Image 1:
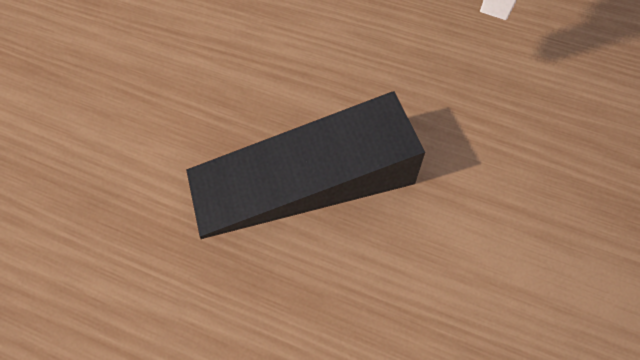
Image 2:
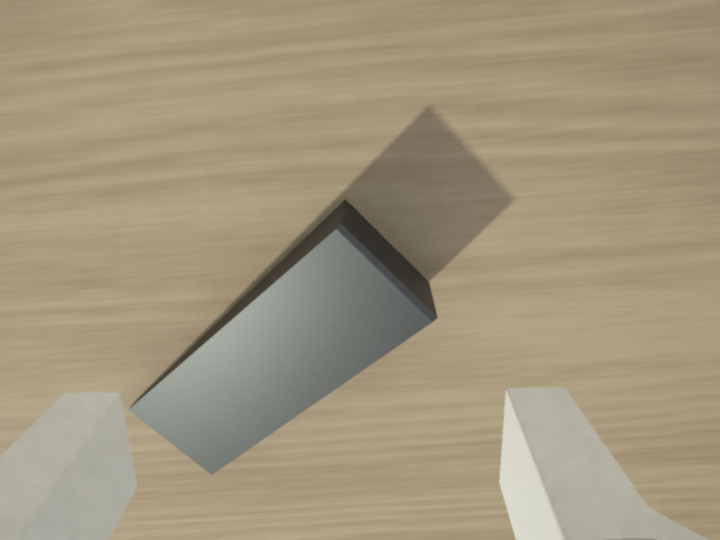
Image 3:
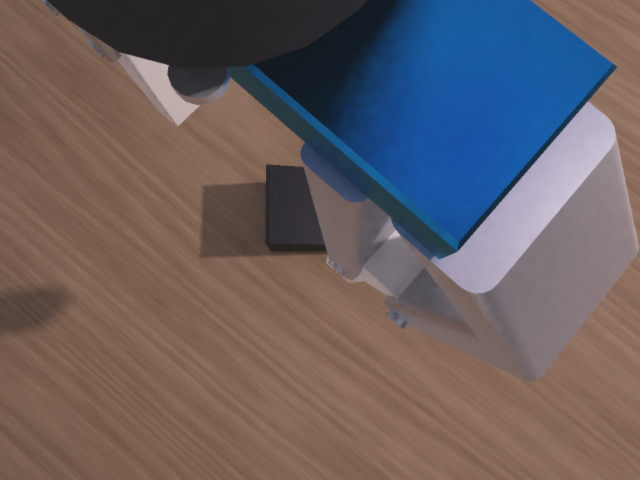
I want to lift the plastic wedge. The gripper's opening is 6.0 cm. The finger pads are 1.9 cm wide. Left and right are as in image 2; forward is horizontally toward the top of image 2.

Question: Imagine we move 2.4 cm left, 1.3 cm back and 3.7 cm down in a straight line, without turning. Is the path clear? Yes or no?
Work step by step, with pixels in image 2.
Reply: Path of the gripper's tip: (314, 440) to (223, 387)
Height above the table: 10.3 cm to 6.6 cm
Nothing is in the way.
Answer: Yes
